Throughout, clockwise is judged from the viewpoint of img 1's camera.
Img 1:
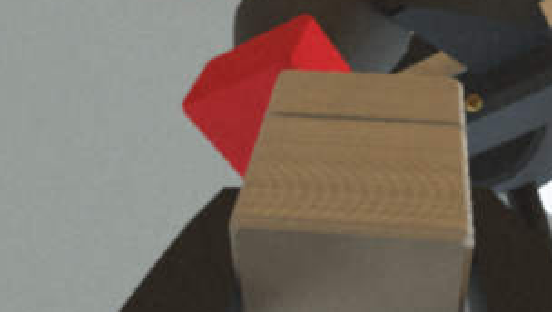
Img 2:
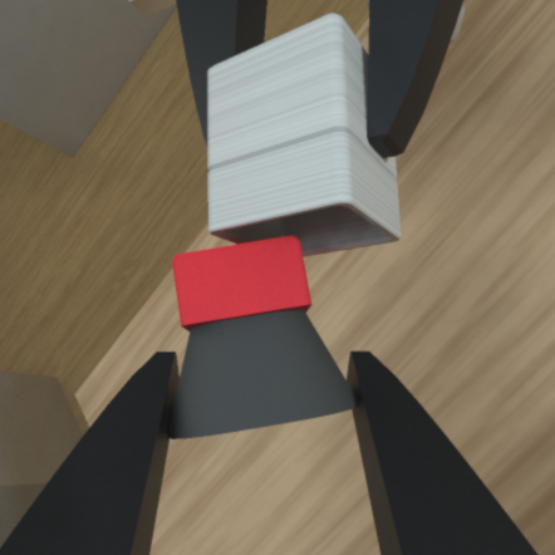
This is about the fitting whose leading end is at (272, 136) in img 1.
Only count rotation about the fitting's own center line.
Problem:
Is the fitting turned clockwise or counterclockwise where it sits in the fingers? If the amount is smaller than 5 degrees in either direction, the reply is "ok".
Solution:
ok
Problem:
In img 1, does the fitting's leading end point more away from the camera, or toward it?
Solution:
Toward
